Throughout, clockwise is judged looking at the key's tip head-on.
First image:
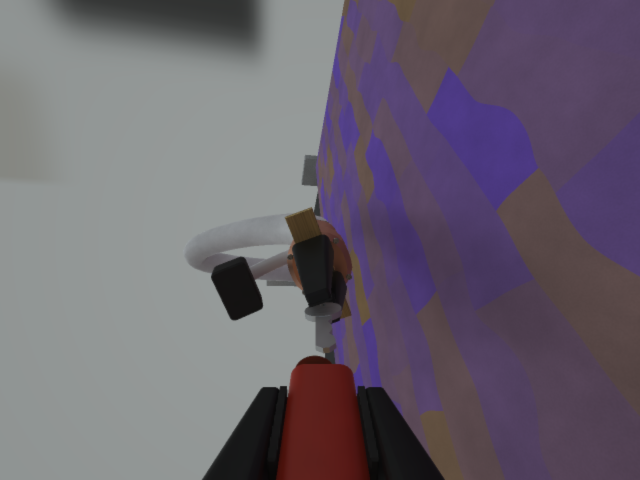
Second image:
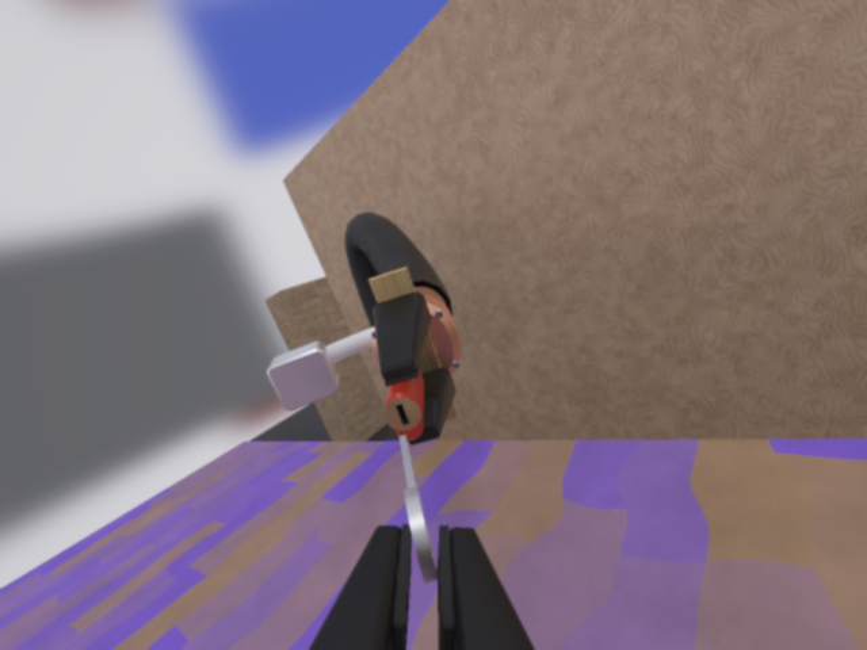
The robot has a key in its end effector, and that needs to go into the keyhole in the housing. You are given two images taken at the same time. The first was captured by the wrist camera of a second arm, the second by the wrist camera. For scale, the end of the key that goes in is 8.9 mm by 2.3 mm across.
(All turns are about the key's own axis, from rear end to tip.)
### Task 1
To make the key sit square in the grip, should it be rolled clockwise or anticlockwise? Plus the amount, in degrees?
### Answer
14° anticlockwise
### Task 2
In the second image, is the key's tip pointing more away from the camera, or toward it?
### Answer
Away
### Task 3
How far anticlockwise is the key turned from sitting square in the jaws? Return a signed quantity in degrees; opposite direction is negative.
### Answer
-14
